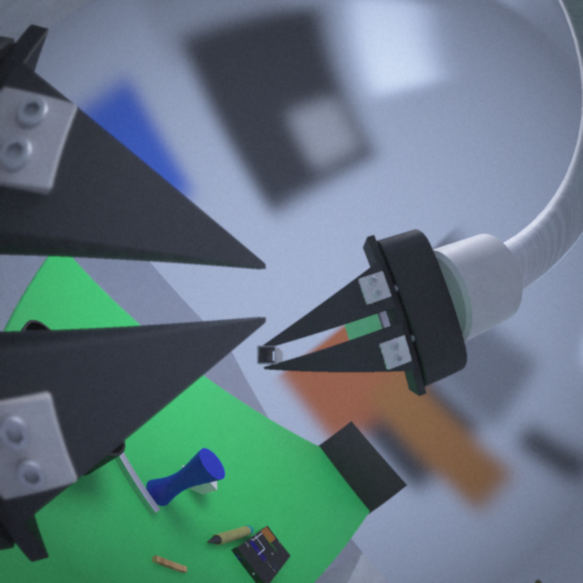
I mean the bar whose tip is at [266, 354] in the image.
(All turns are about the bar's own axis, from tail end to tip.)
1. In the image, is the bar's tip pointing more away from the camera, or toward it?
toward
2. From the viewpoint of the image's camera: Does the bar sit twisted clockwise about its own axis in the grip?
yes
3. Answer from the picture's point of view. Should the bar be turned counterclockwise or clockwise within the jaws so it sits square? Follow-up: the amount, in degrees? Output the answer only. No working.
counterclockwise, 17 degrees
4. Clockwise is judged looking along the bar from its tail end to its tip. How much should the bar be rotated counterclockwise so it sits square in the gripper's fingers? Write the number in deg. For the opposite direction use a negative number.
-17
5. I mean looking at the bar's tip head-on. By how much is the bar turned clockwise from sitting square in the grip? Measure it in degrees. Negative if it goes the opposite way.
17
